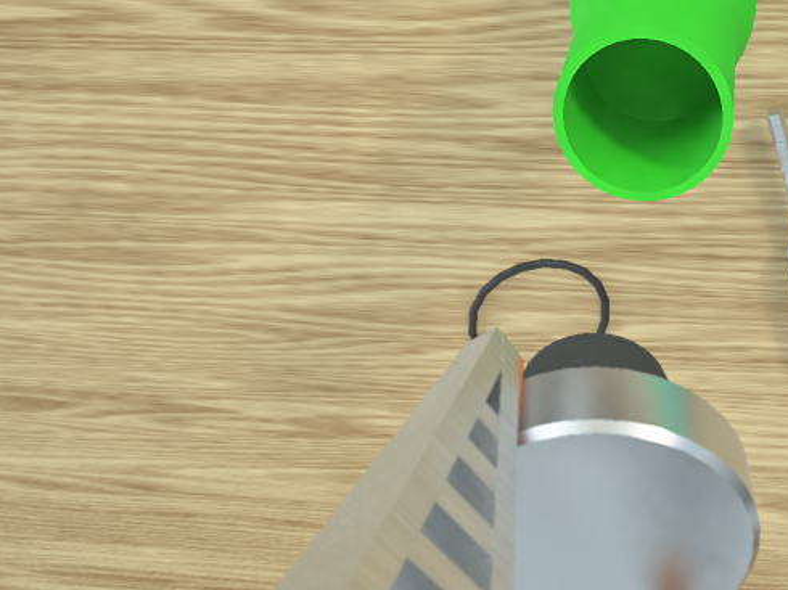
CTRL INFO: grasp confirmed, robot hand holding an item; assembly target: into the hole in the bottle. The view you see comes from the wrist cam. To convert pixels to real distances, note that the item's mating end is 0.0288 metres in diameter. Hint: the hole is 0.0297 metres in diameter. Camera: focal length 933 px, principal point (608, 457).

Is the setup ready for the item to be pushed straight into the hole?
No. Tilt the item's rear end 6.4 degrees left and 5.0 degrees away from the camera, pivoting on its leading end. Shift the item 11.2 mm toward the camera. Then slide it straight in.
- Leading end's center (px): (593, 394)
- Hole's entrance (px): (642, 120)
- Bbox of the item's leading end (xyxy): [519, 332, 668, 450]
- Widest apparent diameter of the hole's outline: 160 px
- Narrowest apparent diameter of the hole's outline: 152 px
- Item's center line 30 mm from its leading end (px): (594, 546)
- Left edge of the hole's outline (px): (563, 105)
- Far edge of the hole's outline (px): (629, 190)
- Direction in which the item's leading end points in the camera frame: [-0.02, -0.67, 0.75]
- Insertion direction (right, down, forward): [0.11, -0.71, 0.69]
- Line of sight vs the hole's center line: 26.2 degrees
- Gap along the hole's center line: 64.0 mm
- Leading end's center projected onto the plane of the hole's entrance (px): (633, 174)
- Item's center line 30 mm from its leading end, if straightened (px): (565, 556)
